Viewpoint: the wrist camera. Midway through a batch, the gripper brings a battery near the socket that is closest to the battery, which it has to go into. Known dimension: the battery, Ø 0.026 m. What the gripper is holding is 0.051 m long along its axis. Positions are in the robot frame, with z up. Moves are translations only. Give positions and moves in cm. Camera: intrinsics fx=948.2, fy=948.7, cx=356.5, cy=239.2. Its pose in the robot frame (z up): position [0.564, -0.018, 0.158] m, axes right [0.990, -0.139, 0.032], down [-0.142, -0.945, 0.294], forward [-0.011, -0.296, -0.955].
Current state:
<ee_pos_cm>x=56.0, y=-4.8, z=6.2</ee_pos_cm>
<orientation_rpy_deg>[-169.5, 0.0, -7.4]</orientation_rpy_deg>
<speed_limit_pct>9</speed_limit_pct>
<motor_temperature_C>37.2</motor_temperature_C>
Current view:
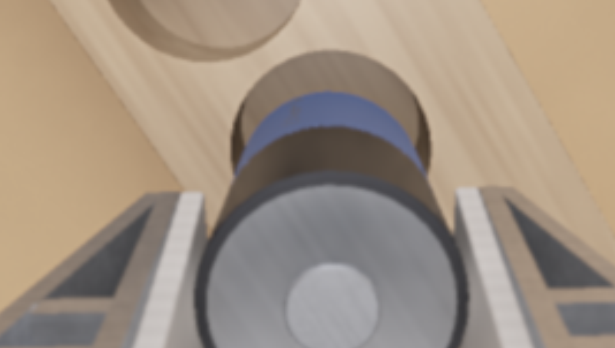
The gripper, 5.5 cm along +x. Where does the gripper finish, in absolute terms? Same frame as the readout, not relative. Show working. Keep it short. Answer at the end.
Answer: Now at x=56.0, y=-4.8, z=6.2
Move by x=5.5, y=0.0, z=0.0
x: 56.0 + 5.5 = 61.5
y: -4.8 + 0.0 = -4.8
z: 6.2 + 0.0 = 6.2
So: x=61.5, y=-4.8, z=6.2
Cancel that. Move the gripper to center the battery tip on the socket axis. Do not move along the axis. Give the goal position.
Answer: x=56.1, y=-4.4, z=6.2
